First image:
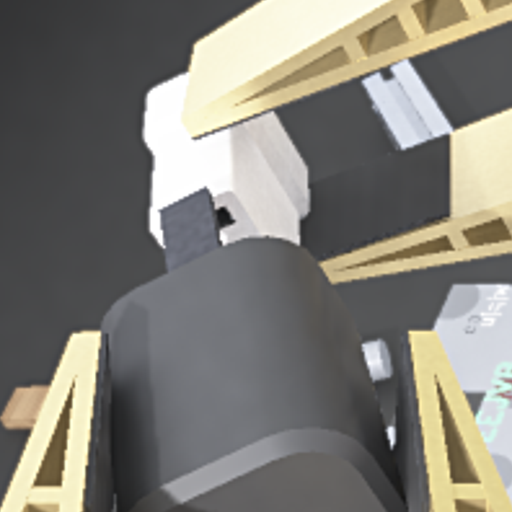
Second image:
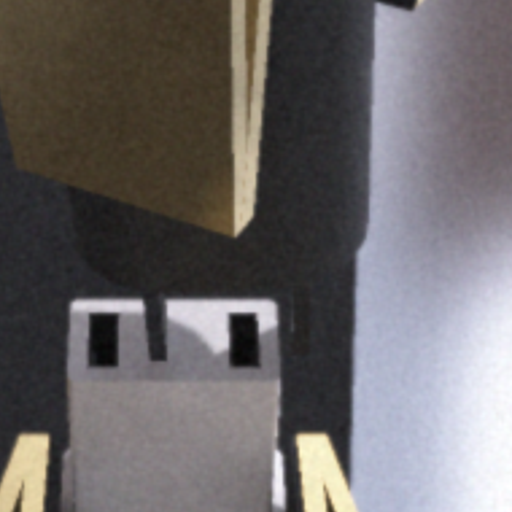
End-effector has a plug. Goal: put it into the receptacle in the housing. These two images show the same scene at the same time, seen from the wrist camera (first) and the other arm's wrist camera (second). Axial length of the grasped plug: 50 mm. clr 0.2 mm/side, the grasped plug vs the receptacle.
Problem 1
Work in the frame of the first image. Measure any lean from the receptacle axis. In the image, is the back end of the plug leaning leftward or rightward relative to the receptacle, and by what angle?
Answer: Rightward, 7°
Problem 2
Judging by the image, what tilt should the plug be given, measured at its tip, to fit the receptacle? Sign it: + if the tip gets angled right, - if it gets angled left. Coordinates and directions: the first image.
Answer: 7°
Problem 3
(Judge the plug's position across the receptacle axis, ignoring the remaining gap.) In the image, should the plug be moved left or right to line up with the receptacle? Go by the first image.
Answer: Right
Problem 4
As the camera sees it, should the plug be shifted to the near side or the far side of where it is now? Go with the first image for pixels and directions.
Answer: the far side
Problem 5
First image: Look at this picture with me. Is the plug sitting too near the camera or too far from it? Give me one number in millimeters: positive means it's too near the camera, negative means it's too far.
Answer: +5 mm
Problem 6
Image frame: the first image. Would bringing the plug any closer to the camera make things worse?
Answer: Yes
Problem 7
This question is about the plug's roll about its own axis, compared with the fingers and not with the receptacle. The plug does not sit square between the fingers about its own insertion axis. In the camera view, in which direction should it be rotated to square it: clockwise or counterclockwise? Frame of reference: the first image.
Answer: Clockwise
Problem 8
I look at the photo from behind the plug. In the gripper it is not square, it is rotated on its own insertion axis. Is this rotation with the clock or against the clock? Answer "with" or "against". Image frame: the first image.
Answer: against
